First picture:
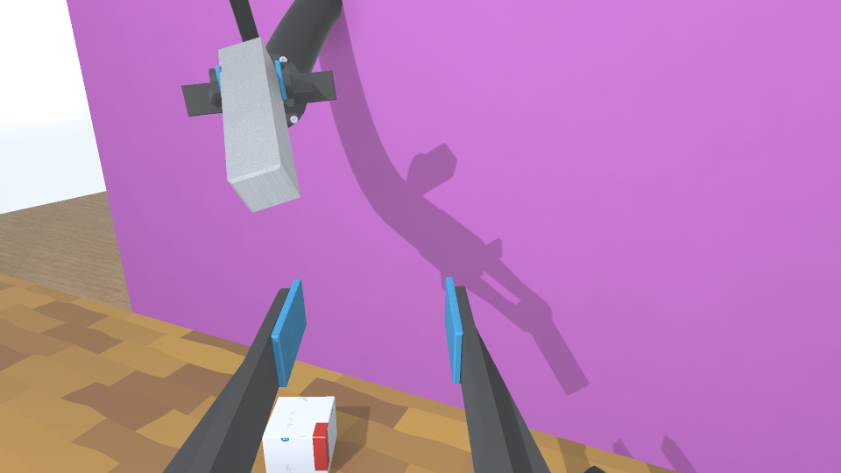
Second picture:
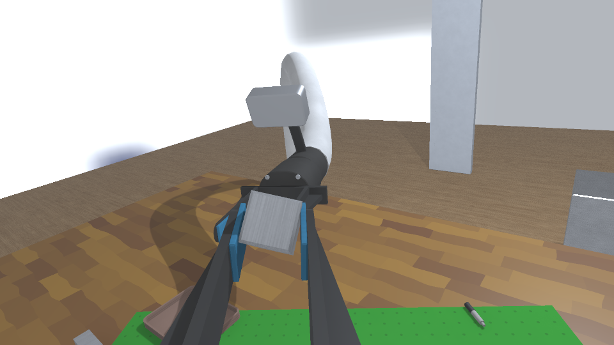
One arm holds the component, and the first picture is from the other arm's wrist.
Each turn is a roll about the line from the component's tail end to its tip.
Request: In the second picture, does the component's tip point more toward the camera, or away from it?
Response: Away
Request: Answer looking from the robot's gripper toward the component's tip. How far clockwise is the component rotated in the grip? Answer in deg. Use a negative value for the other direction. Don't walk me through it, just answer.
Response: 13.3
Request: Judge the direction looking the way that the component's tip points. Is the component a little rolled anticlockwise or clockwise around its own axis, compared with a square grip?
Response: Clockwise
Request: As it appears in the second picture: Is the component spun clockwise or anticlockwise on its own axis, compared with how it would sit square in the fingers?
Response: Clockwise
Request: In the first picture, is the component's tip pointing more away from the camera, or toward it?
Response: Toward
